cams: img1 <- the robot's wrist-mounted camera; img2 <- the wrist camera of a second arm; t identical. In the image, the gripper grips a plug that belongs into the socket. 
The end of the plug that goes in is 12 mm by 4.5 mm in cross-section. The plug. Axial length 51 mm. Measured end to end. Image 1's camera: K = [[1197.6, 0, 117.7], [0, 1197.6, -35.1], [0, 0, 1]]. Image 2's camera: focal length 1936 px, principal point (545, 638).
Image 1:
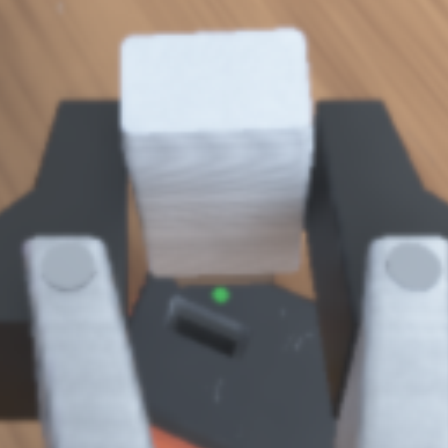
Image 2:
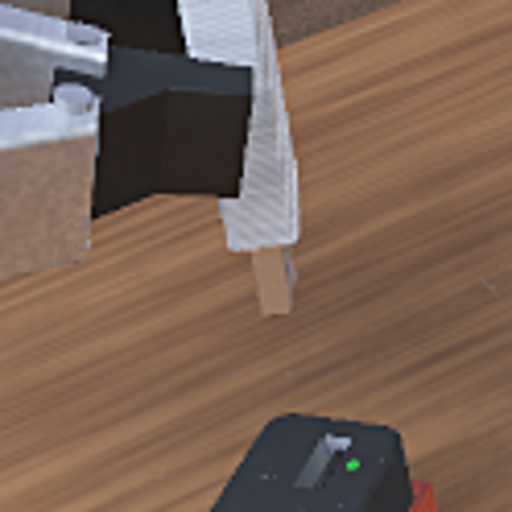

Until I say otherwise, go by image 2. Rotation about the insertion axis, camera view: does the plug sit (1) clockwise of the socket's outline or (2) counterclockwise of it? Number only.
2
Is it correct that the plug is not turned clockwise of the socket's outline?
Yes
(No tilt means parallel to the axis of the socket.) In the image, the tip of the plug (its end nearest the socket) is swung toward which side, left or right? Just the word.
left
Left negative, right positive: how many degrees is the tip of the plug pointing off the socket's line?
-3.3°
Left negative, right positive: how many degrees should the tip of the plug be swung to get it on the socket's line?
3.3°
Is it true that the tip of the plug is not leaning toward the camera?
No
